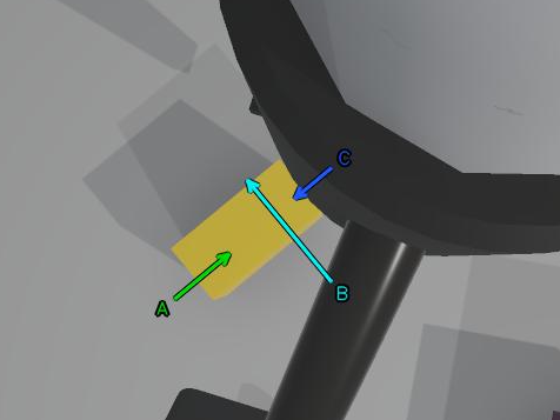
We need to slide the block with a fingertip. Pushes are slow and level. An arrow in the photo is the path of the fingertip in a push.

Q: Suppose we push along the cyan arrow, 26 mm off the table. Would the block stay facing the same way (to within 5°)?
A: No.
